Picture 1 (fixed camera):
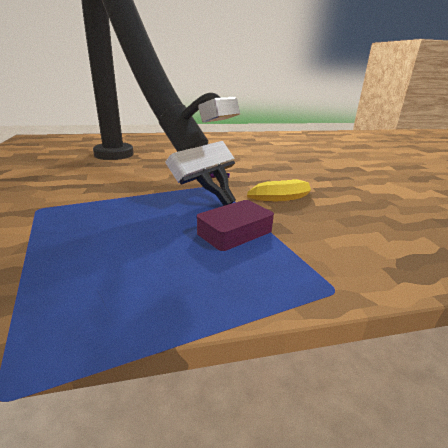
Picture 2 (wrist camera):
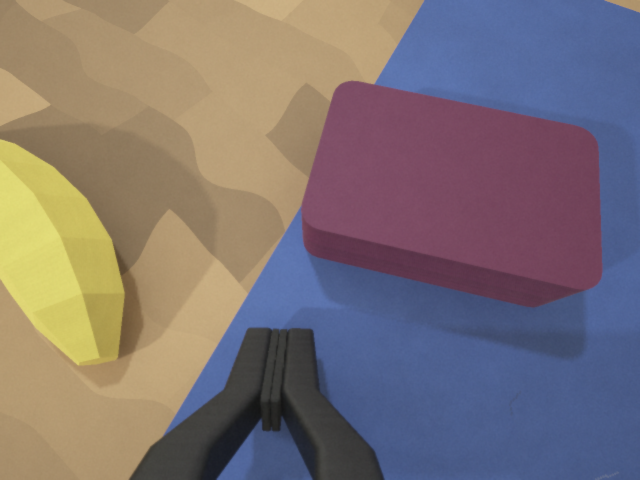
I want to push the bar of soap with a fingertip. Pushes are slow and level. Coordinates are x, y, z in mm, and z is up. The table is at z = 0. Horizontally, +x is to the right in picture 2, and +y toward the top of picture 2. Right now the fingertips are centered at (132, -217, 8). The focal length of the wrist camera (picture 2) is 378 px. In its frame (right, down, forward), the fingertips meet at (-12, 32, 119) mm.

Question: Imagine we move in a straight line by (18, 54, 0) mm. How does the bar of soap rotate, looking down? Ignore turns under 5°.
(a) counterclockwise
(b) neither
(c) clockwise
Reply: c

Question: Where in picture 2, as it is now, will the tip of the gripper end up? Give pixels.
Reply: (335, 191)

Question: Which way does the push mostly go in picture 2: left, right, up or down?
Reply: up

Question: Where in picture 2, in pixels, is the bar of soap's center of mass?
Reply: (442, 193)

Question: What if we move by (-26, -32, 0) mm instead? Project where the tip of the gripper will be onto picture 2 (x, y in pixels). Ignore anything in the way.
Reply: (186, 456)

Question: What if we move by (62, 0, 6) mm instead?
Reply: (484, 341)

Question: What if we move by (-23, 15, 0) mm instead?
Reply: (211, 294)

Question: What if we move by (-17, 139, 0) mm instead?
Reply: (254, 20)
